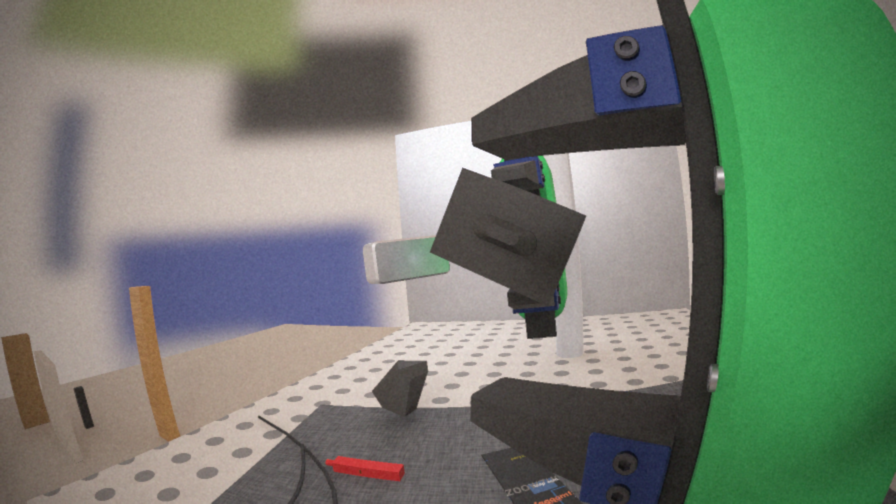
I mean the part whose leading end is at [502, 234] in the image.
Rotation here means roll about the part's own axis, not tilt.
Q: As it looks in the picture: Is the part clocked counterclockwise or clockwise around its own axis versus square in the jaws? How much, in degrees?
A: 30 deg clockwise

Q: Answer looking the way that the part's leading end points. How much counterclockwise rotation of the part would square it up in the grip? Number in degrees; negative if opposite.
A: -30

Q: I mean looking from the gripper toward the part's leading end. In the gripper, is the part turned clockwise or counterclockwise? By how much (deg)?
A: 30 deg counterclockwise
